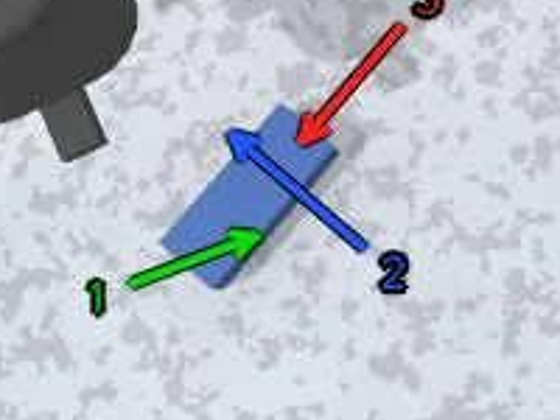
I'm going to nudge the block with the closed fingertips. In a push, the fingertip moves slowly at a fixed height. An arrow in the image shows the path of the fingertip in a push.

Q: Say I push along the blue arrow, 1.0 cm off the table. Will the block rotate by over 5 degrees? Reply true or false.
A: true
